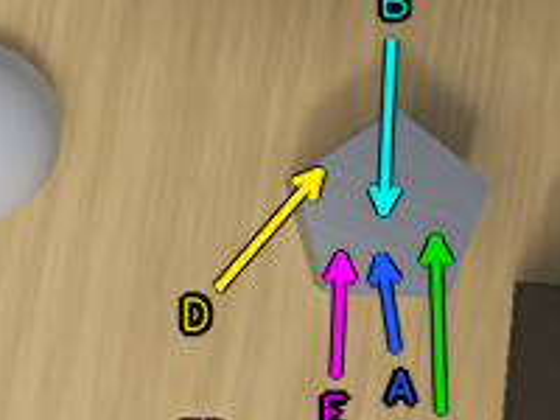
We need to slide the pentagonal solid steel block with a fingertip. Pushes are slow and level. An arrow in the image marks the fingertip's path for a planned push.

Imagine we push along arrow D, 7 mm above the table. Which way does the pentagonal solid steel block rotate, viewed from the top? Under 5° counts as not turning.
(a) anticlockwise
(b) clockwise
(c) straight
b
